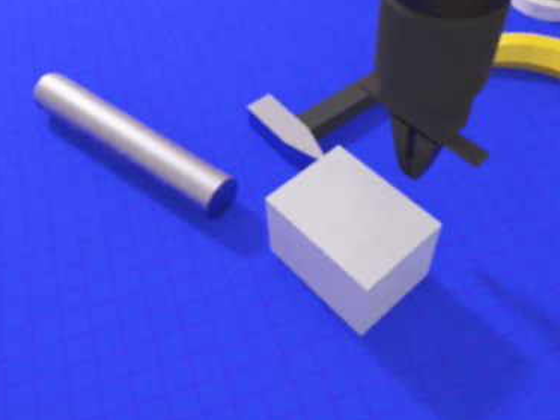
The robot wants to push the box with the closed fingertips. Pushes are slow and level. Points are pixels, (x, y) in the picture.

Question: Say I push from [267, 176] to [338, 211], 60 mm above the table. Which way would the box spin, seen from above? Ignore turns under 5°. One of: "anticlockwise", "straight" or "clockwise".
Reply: straight
